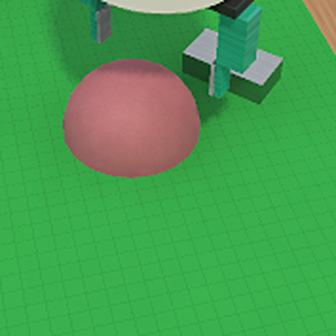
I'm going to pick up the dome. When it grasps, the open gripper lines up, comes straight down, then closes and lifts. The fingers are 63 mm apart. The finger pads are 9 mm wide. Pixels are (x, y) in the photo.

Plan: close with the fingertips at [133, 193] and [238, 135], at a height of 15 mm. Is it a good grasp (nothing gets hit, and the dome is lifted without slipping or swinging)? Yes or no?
No
